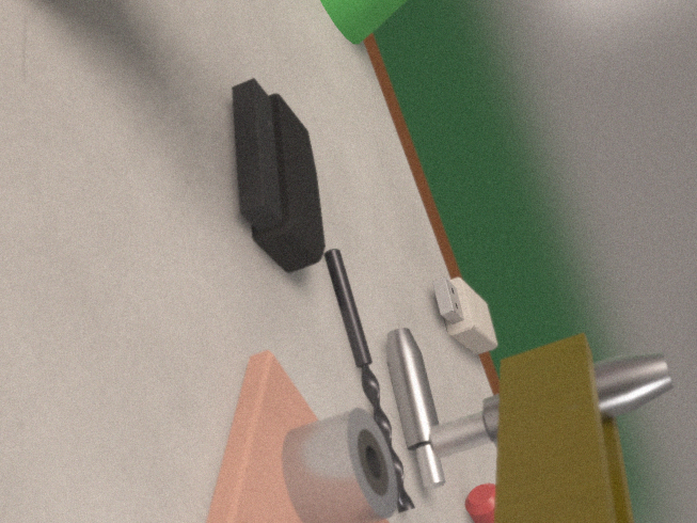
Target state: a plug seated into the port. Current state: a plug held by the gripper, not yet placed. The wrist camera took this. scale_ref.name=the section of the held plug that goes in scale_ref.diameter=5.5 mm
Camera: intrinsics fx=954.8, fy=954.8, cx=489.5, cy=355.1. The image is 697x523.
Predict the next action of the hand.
It's lined up and straight, so push it straight in.
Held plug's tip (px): (432, 443)
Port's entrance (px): (373, 462)
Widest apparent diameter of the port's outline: 35 px
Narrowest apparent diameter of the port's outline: 12 px
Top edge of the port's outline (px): (368, 445)
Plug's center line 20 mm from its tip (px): (543, 408)
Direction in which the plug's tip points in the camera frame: [-0.93, 0.31, 0.20]
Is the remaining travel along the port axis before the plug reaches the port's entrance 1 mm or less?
No
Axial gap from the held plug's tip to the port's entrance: 11.0 mm
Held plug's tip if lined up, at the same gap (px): (432, 443)
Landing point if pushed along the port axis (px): (373, 462)
